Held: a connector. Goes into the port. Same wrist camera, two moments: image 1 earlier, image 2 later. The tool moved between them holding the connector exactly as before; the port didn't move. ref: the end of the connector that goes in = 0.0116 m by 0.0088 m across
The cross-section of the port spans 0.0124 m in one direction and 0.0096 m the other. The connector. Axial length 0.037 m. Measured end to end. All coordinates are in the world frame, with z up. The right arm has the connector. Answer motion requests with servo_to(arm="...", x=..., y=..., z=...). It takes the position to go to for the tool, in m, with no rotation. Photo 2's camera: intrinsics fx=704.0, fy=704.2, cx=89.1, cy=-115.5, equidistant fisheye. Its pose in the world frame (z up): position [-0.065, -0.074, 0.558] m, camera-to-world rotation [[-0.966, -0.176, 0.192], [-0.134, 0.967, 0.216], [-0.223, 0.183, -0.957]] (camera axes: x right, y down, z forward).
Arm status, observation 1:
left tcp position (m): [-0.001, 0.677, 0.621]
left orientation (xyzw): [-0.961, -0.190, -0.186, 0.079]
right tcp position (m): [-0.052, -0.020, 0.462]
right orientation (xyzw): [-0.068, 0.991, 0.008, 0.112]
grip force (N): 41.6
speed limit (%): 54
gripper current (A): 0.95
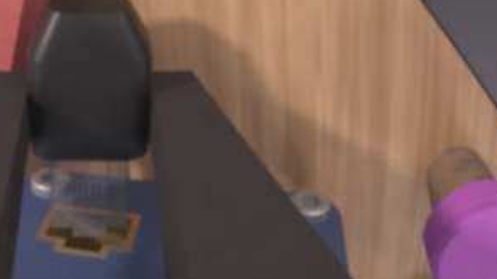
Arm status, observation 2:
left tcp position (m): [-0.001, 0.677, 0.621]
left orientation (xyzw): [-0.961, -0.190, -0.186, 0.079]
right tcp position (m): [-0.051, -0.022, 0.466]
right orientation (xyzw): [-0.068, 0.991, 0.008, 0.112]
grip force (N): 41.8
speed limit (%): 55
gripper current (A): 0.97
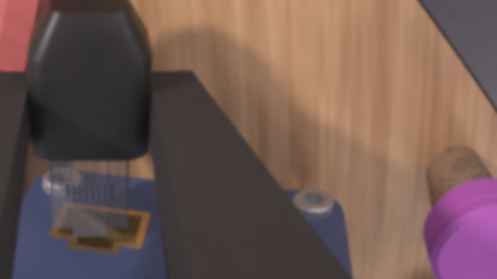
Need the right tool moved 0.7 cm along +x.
servo_to(arm="right", x=-0.044, y=-0.022, z=0.466)
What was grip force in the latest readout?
41.8 N
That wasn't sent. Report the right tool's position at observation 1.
[-0.052, -0.020, 0.462]
